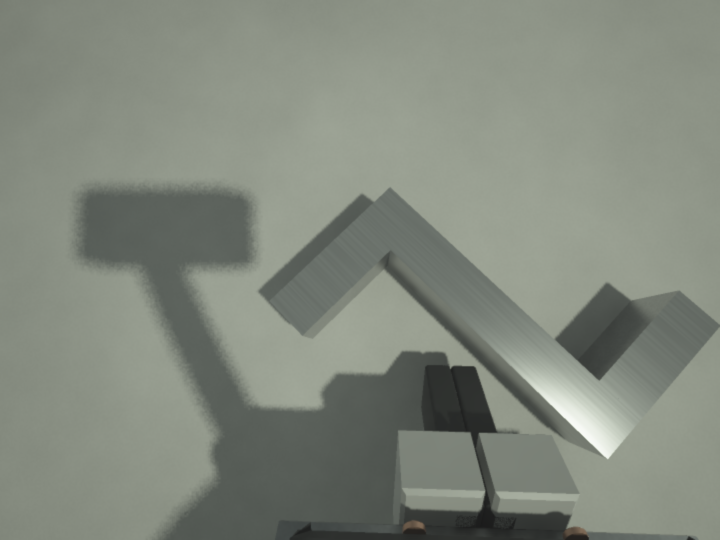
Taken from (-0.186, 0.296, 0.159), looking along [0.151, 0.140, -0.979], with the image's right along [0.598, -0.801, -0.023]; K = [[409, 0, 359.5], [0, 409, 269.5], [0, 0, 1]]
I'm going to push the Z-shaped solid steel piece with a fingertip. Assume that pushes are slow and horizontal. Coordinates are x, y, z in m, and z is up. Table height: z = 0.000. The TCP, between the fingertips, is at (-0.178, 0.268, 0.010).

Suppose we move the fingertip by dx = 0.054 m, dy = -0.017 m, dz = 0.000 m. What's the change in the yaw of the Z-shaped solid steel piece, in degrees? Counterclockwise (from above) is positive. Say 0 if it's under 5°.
30
